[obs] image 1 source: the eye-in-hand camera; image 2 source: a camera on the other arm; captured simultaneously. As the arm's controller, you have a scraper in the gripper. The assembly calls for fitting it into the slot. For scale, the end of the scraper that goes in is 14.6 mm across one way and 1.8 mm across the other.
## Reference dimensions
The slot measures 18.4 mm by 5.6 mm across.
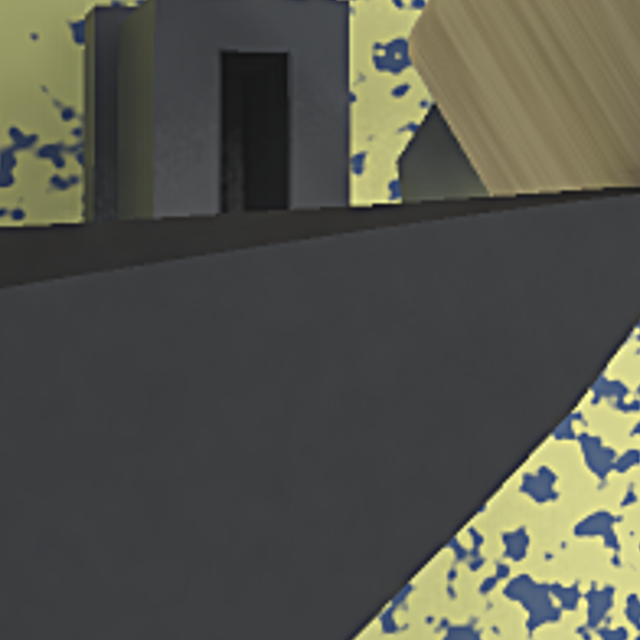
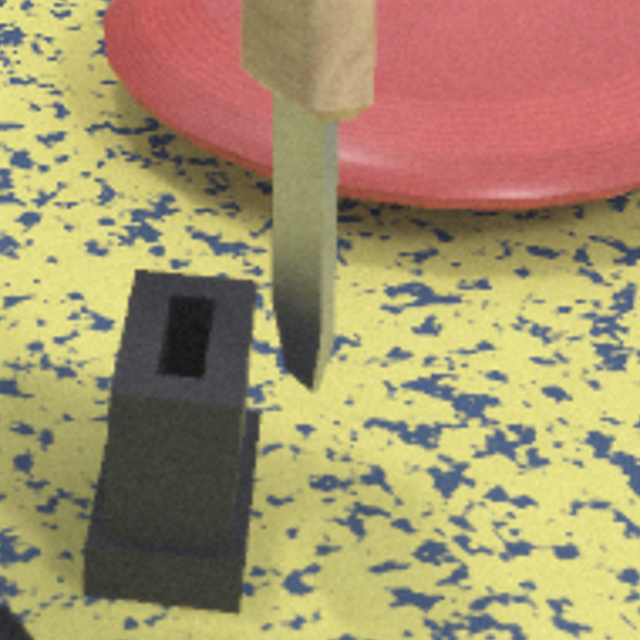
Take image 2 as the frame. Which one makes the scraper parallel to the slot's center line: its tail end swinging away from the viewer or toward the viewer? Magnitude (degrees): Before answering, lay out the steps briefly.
If it were straight, the scraper would be seen about 56° from end-on
It's seen about 67° from end-on
Its tail end leans 67 - 56 = 11° away from the viewer, so its leading end points toward the viewer
So: toward, 11 degrees

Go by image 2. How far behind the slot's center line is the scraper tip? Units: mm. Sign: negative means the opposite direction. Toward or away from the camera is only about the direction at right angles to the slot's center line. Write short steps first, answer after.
Leading end at (301, 380), slot at (186, 334)
Gap along the axis ≈ 1.0 mm
Pushed straight in, it lands at (300, 386)
Its miss has a component of 41.6 px toward the viewer
Scale that way ≈ 4.5 px/mm
Offset = 41.6 / 4.5 = 9.2 mm
So: -9.2

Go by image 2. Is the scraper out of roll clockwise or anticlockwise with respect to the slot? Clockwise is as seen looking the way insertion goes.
anticlockwise

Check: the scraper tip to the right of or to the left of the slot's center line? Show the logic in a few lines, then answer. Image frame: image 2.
Leading end at (301, 380), slot at (186, 334)
Gap along the axis ≈ 1.0 mm
Pushed straight in, it lands at (300, 386)
Its miss has a component of 118.4 px to the right
Scale that way ≈ 8.17 px/mm
Offset = 118.4 / 8.17 = 14.5 mm
So: right
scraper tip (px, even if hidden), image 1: (430, 246)
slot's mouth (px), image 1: (255, 153)
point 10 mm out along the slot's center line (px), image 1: (278, 143)
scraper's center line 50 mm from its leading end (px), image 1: (560, 87)
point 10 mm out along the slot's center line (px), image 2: (191, 267)
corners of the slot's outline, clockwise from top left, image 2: (171, 293), (214, 298), (202, 377), (156, 373)
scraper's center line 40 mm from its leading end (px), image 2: (305, 60)
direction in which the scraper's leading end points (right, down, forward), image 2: [0.05, 0.94, 0.35]
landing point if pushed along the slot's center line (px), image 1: (427, 247)

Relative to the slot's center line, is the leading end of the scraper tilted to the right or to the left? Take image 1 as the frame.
right

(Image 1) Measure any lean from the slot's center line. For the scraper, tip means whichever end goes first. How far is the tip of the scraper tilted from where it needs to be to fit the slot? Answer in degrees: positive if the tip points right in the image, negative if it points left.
+5°
